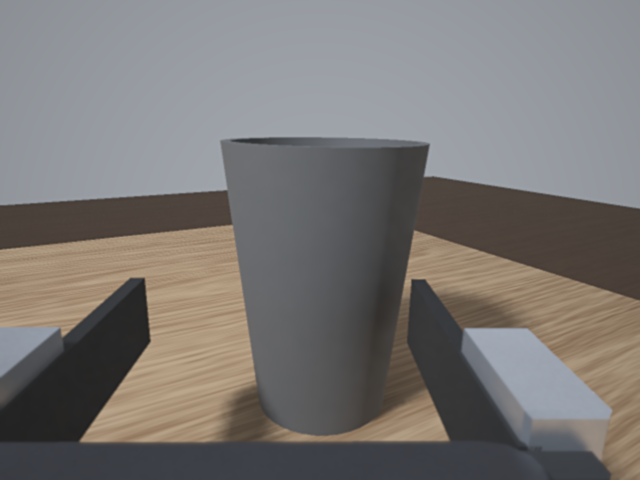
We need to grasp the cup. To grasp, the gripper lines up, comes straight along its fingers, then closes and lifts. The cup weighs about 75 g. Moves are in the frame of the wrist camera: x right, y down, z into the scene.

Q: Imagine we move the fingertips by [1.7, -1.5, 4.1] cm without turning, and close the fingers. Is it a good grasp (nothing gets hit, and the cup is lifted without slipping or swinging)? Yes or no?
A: Yes
